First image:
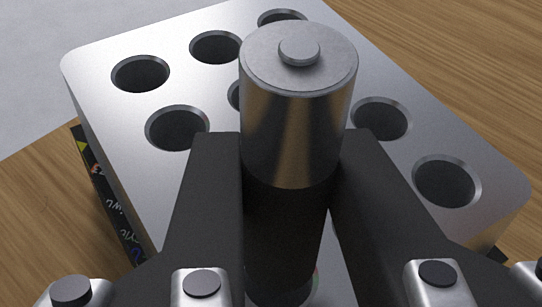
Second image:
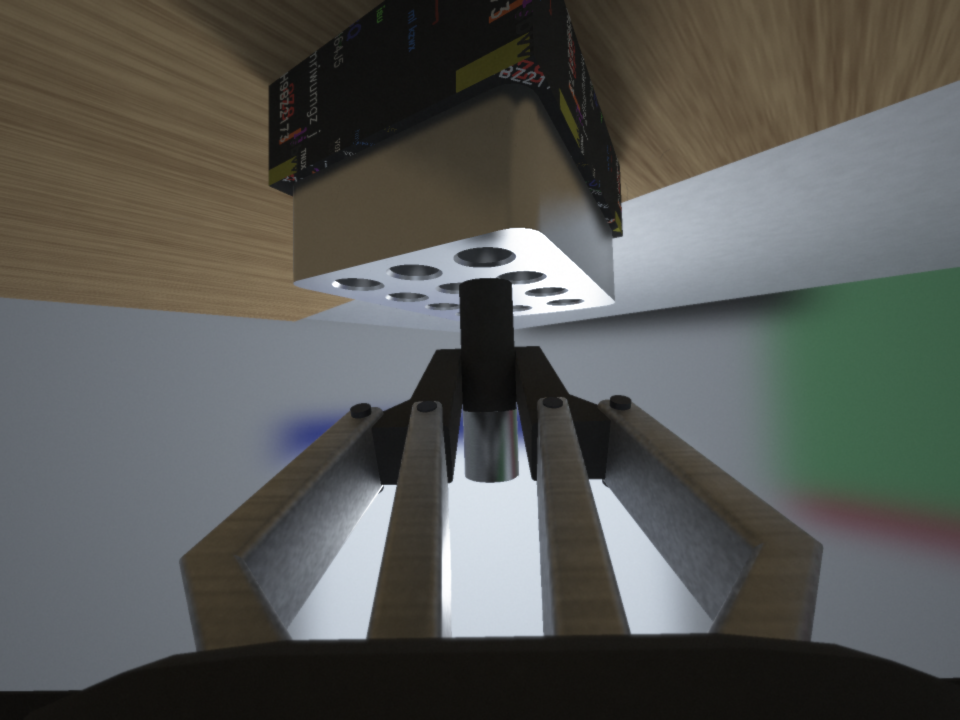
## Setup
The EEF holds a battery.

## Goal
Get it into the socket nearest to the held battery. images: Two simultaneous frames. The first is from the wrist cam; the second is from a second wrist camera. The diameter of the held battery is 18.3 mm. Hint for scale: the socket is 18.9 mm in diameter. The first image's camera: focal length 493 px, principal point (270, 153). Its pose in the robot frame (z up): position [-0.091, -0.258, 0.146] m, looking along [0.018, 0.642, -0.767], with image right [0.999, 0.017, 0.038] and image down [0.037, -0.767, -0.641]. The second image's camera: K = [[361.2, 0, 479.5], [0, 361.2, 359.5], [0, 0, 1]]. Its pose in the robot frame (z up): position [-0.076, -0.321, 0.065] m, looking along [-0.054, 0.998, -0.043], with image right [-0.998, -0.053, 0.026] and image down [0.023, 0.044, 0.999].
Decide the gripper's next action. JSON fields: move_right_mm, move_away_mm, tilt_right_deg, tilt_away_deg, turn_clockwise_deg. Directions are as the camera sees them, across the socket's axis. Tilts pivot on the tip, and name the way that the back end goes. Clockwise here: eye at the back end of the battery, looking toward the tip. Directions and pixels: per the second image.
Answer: {"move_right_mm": 0.0, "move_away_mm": -0.2, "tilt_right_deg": 0, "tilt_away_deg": 0, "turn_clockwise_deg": 0}
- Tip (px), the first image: (279, 259)
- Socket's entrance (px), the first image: (278, 276)
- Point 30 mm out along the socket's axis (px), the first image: (284, 214)
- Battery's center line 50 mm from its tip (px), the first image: (292, 122)
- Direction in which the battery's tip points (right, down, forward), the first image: [-0.03, 0.64, 0.77]
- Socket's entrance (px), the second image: (484, 258)
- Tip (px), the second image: (485, 284)
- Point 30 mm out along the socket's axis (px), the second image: (487, 345)
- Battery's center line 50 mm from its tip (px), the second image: (490, 430)
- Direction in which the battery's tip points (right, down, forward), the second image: [-0.03, -1.00, 0.04]
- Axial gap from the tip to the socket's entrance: 9.0 mm
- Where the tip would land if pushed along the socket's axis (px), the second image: (484, 258)
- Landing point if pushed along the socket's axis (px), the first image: (278, 275)

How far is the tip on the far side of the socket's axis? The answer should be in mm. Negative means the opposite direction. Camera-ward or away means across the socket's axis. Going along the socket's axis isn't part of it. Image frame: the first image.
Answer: 0.2

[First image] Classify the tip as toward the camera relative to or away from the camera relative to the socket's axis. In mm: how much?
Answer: Away, 0.2 mm

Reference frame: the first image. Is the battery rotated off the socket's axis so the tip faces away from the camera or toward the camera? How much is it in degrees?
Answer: 0°

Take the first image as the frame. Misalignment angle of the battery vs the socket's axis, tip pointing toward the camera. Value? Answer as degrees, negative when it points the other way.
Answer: 0
